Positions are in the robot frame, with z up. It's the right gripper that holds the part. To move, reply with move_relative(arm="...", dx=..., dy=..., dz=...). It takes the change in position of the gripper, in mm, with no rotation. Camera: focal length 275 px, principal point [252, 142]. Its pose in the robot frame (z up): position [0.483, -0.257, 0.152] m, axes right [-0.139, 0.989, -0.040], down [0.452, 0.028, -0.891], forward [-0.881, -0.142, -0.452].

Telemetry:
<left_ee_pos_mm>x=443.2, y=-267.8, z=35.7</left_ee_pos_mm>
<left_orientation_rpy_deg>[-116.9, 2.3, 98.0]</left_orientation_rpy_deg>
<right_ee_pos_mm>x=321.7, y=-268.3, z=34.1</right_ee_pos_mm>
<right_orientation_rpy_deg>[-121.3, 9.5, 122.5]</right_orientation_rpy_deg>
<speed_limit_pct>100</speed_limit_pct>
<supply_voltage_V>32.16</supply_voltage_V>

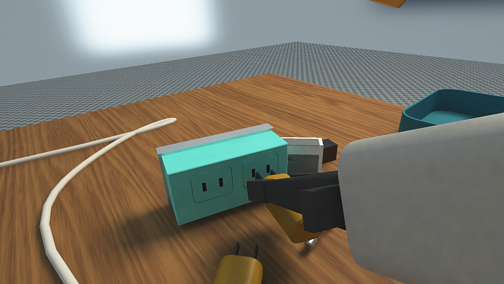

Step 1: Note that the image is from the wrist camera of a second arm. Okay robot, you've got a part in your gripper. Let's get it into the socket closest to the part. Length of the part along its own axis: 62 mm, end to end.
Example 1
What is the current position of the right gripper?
x=321.7, y=-268.3, z=34.1
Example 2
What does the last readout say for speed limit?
100%
